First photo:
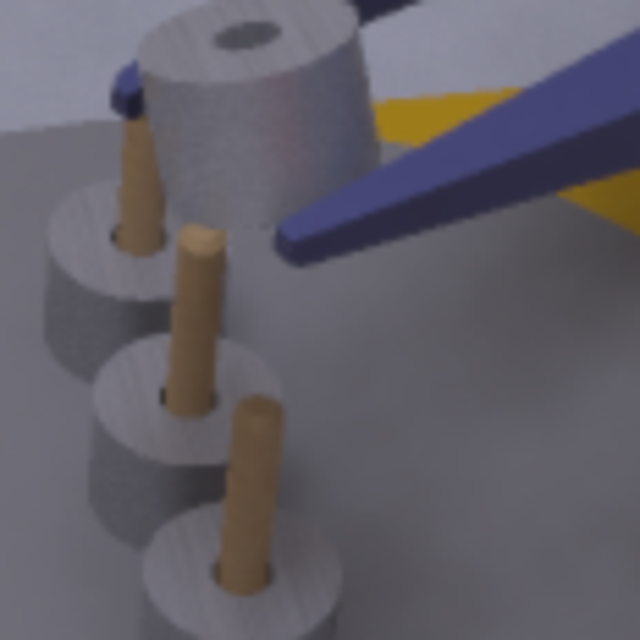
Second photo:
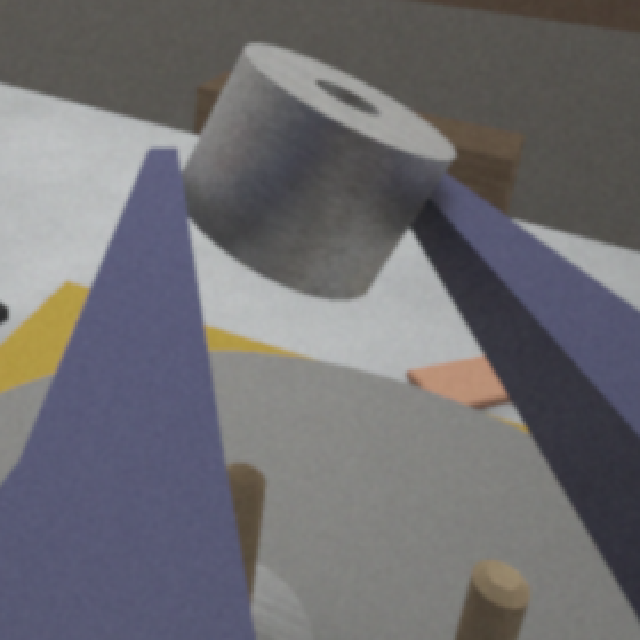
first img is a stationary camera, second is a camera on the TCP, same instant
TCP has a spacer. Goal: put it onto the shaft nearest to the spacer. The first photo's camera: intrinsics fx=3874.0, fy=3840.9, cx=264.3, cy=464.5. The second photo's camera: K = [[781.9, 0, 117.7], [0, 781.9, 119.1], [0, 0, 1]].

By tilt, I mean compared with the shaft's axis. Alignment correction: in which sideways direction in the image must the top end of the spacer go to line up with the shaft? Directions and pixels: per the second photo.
Left

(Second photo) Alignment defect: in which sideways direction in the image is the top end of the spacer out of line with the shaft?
Right

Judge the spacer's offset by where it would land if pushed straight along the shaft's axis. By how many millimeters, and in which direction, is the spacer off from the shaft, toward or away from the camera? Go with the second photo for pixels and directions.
1.1 mm away from the camera

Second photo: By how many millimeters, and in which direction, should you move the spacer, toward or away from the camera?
1.1 mm toward the camera
